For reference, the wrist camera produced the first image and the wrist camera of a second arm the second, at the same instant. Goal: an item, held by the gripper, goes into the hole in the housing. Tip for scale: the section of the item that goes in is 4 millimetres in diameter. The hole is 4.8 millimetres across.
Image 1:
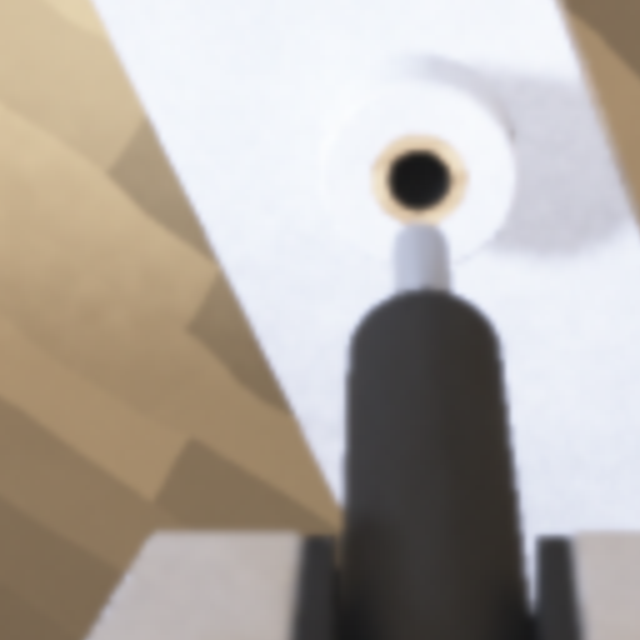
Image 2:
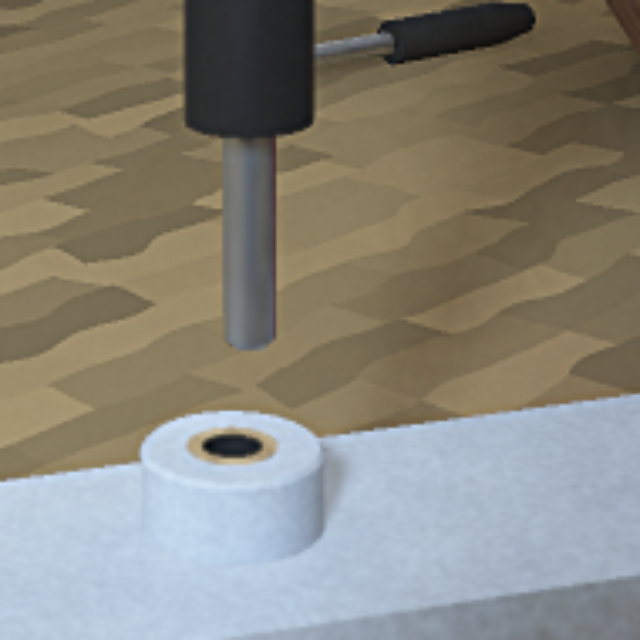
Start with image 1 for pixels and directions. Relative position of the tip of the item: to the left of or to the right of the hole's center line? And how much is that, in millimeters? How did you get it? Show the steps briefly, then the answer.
Tip at [420, 245], hole at [419, 180]
Gap along the axis ≈ 8.7 mm
Pushed straight in, it lands at [418, 198]
Its miss has a component of 1.7 px left
Scale that way ≈ 13.93 px/mm
Offset = 1.7 / 13.93 = 0.1 mm
Answer: 0.1 mm left

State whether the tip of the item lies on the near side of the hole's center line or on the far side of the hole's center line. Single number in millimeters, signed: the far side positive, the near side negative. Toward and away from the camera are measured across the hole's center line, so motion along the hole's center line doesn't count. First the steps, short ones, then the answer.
Image 1: tip at [420, 245], hole at [419, 180]
Image 2: tip at [249, 344], hole at [232, 446]
Let g be the gap along the axis, d the offset away from image 1's camera, and s the offset to the right in image 1
s ≈ -0.1 mm
In image 1 it looks 4.4 mm out along the axis: 0.36 g + 0.93 d = 4.4
In image 2 it looks 7.9 mm out along the axis: 0.91 g + 0.42 s = 7.9
Solving: g = 8.7 mm, d = 1.4 mm
Answer: 1.4

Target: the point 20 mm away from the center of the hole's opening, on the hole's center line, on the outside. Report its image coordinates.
[424, 295]

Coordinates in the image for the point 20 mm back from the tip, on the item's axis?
[425, 375]

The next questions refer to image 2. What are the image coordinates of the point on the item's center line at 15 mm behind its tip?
[249, 158]

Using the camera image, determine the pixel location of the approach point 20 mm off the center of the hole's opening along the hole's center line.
[231, 205]

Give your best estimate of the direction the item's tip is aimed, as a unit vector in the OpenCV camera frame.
[0.05, 0.94, 0.33]

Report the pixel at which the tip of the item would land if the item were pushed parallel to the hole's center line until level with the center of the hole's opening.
[249, 446]

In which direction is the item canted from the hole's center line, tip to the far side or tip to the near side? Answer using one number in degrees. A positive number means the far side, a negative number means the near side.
0
